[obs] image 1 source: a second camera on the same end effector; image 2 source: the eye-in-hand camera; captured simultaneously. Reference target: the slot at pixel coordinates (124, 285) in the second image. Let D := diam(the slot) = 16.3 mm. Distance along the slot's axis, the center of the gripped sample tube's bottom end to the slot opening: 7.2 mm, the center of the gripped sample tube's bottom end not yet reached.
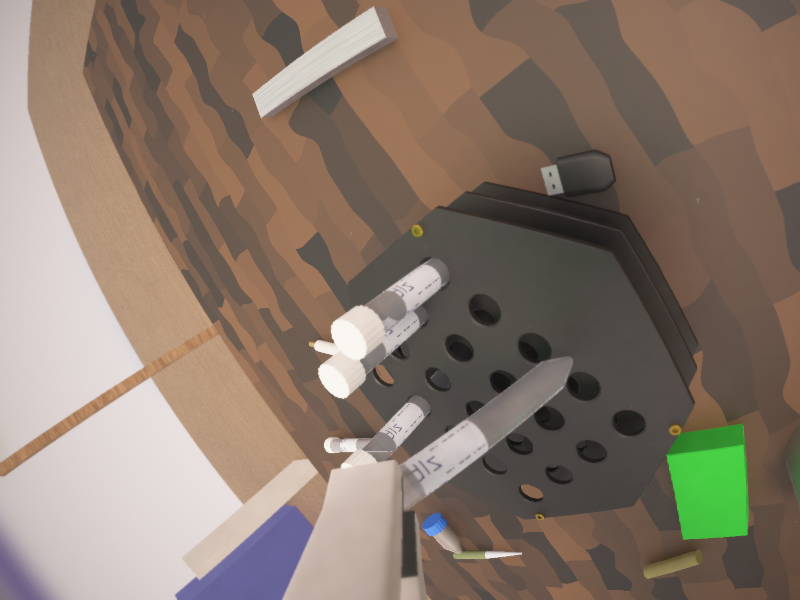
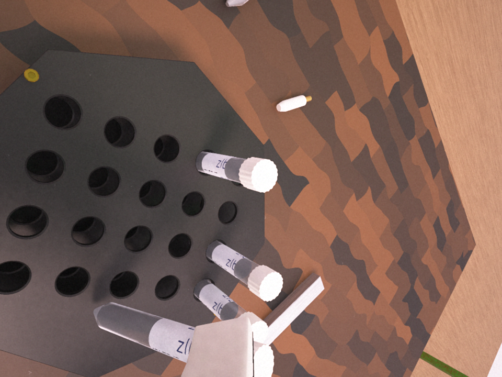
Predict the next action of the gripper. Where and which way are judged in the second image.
Swing the gripped sample tube's rear end 21 degrees left, pivoting on its tip. Move the gripped sample tube 20 mm right. Then guide it straight in.
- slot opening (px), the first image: (533, 349)
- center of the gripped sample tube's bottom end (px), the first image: (569, 359)
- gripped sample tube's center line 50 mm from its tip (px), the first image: (486, 427)
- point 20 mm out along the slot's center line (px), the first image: (517, 374)
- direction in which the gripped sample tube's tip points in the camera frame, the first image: [0.80, -0.42, 0.41]
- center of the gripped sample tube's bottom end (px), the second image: (96, 311)
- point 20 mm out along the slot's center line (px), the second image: (134, 299)
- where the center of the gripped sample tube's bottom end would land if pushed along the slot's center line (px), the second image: (93, 305)
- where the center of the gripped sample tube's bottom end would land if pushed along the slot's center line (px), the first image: (574, 350)

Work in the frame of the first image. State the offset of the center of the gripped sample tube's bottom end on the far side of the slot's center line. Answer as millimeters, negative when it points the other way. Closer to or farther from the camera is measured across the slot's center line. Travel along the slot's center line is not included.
-11

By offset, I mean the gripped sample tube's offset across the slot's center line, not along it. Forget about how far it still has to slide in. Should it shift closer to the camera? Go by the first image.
No
